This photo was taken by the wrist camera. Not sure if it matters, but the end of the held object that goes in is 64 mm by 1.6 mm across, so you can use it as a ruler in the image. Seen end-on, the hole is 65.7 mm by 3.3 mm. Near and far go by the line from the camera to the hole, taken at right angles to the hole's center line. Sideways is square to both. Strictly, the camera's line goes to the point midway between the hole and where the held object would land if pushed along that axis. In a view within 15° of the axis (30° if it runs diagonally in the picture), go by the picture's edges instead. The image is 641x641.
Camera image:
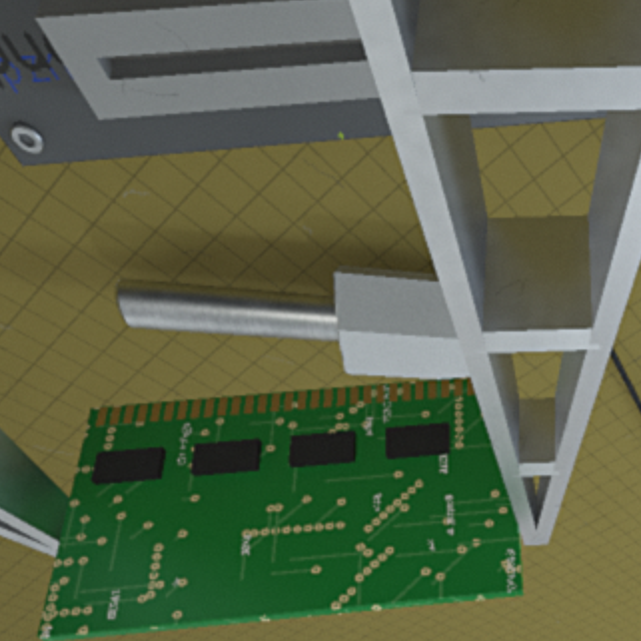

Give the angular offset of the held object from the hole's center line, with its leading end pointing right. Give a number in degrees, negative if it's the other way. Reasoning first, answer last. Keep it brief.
Leading end at [305, 393]
30 mm back along its center line: [291, 556]
If it were straight, that would be at [299, 555]
The difference has a component of 7.7 px left
At about 7.98 px/mm, that's 7.7 / 7.98 = 1.0 mm
Its rear end leans asin(1.0 / 30) = 2° that way, so its leading end points right
=> 2

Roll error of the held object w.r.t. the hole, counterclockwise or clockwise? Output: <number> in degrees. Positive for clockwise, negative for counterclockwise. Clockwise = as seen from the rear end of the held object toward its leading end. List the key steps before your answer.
Across its leading end, its midline runs from [102, 409] to [502, 376]
Matched to the hole, that would run from [101, 409] to [502, 377]
So it's rolled about 0°
=> 0

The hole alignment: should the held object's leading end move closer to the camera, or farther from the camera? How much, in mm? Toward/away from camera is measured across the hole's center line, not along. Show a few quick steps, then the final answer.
Leading end at [305, 393], hole at [294, 54]
Gap along the axis ≈ 67.8 mm
Pushed straight in, it lands at [315, 126]
Its miss has a component of 61.8 px farther from the camera
Scale that way ≈ 5.86 px/mm
Offset = 61.8 / 5.86 = 10.5 mm
=> 10.5 mm closer
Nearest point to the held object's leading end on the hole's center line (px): [277, 331]
